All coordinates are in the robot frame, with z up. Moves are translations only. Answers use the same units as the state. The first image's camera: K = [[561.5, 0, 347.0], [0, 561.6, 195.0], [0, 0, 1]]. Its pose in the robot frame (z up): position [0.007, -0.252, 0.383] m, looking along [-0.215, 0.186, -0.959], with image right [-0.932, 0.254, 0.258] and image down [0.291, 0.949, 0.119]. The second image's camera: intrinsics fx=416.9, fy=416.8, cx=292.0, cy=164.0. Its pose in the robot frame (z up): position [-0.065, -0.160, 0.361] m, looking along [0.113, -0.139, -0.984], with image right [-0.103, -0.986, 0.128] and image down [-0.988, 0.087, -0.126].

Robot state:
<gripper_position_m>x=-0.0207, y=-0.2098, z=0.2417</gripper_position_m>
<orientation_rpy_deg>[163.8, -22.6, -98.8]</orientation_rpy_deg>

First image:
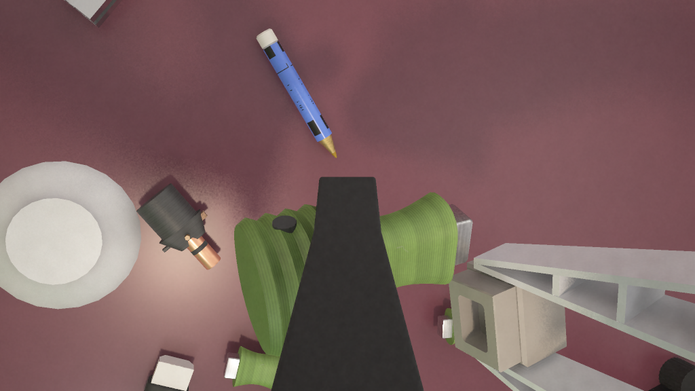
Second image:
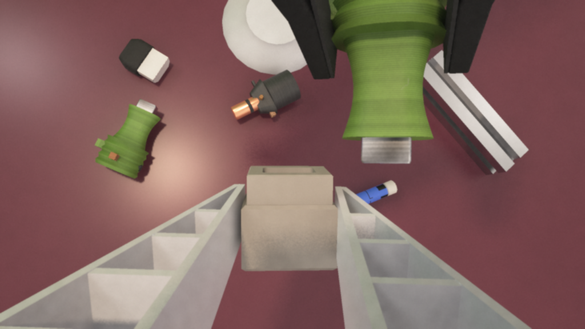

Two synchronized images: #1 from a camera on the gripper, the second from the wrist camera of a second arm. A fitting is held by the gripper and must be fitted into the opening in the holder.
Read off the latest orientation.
[163.8, -22.6, -98.8]

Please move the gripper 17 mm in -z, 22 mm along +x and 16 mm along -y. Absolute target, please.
x=0.0013, y=-0.2258, z=0.2247
